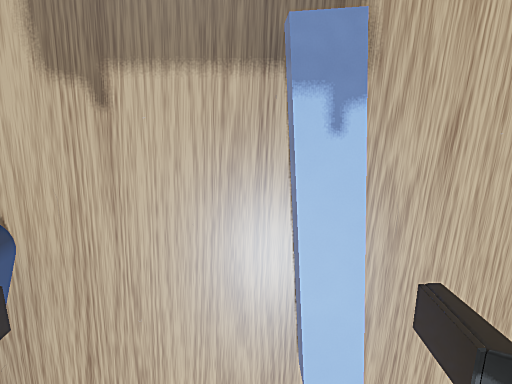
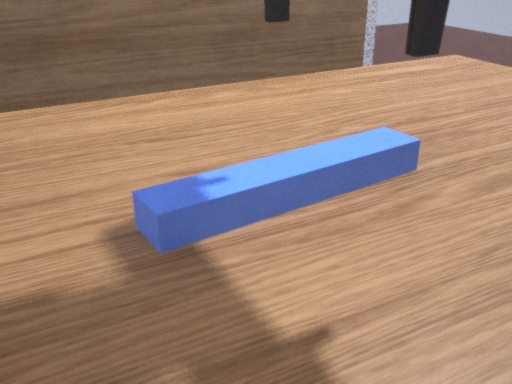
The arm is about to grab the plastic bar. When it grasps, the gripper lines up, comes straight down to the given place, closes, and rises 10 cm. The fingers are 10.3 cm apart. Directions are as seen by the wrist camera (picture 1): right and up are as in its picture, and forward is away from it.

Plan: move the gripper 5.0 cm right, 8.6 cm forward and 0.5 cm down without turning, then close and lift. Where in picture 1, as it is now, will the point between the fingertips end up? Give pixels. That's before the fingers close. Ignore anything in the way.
(332, 258)

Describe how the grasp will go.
The fingers miss it, and close on air.

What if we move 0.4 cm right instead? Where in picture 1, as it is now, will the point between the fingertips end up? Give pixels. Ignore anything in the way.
(227, 306)

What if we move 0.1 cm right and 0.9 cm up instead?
(216, 270)

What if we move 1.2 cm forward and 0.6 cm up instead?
(217, 271)
